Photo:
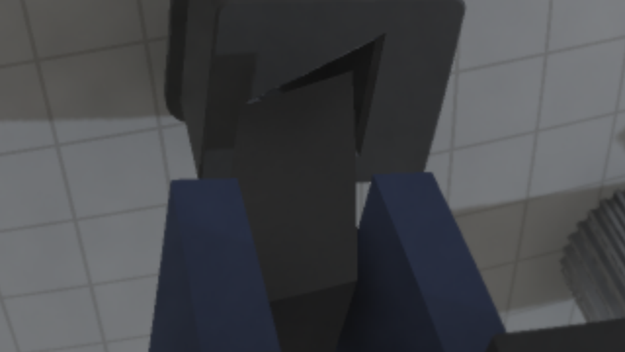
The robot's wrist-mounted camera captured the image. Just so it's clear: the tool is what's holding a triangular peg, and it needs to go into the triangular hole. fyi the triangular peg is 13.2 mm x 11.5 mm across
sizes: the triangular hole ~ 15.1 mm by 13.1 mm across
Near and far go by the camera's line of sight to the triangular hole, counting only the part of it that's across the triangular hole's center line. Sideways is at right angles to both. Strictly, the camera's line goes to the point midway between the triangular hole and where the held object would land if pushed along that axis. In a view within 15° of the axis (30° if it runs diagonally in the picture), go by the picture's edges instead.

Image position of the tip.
(307, 116)
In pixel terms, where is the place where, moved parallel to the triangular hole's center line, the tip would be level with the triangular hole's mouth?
(299, 94)
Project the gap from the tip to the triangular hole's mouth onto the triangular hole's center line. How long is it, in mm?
4 mm
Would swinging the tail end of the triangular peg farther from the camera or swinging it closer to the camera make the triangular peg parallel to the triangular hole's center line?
Farther
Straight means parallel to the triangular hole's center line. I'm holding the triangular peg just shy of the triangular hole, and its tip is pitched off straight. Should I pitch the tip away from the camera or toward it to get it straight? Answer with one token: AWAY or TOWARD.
TOWARD
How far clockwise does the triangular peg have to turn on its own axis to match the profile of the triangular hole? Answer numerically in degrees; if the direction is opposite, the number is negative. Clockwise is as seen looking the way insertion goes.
-1
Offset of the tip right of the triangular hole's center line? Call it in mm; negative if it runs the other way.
-3
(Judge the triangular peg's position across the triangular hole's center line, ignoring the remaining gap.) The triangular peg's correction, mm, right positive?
3 mm
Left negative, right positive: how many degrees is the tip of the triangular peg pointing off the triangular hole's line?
13°
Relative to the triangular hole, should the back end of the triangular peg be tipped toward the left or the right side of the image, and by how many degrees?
Toward the right side, 13 degrees
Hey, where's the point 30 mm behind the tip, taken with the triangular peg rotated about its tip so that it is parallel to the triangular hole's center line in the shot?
(382, 319)
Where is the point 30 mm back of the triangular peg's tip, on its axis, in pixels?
(297, 315)
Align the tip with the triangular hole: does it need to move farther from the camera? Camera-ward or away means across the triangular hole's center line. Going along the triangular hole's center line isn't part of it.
Yes
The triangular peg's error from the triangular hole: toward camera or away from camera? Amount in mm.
Toward camera, 2 mm.
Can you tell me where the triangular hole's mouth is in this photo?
(331, 99)
